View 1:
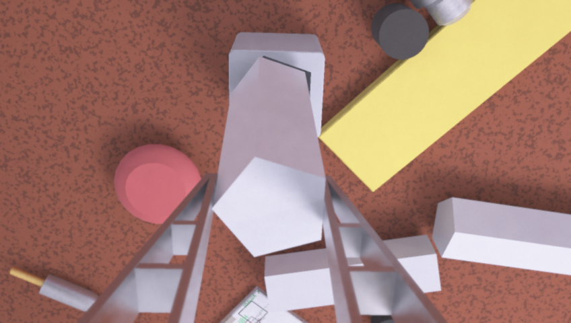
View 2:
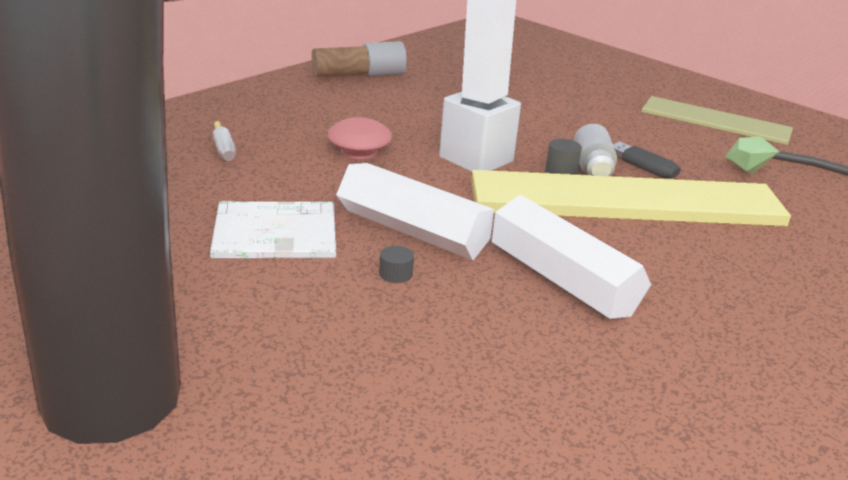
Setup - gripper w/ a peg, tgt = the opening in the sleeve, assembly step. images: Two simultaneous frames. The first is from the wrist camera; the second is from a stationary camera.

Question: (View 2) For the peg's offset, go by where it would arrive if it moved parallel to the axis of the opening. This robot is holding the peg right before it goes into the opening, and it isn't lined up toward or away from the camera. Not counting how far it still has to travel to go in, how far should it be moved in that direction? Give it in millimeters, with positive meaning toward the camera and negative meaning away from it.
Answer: +2.5 mm
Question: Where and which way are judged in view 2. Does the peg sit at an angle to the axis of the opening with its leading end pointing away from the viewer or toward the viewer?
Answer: away
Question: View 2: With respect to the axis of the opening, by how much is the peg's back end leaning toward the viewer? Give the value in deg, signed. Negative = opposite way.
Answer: 4
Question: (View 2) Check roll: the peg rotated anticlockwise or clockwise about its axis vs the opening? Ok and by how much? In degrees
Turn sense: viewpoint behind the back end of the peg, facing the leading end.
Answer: 0°
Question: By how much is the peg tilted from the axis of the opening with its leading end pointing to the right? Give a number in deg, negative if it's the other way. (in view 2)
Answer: 2
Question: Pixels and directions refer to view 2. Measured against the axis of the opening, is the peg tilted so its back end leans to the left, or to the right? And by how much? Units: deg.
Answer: left, 2°
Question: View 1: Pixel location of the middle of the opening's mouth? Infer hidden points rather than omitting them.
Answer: (275, 95)
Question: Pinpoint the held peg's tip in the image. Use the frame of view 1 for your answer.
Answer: (271, 94)
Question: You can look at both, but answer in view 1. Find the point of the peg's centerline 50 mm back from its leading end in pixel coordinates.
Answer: (272, 151)
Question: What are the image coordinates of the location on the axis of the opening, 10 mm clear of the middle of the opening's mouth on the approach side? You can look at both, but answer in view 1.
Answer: (275, 103)
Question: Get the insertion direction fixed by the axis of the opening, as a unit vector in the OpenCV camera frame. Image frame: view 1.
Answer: [-0.01, -0.38, 0.92]
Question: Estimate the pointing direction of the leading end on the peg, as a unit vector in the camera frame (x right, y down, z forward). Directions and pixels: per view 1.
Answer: [-0.03, -0.46, 0.89]
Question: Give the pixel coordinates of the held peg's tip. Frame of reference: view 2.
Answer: (483, 92)
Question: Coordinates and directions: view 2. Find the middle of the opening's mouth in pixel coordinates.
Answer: (482, 100)
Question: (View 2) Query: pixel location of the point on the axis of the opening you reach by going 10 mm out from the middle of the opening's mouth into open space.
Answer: (484, 85)
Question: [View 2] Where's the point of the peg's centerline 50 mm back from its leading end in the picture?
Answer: (488, 15)
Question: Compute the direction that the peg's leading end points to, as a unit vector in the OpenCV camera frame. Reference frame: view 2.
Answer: [-0.03, 0.82, 0.57]
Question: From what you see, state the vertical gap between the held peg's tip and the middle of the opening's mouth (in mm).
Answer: 4.3 mm
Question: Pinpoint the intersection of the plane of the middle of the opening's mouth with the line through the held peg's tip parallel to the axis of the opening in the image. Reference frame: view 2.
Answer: (482, 99)
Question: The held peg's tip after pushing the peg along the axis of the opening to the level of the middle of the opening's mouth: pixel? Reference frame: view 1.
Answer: (271, 91)
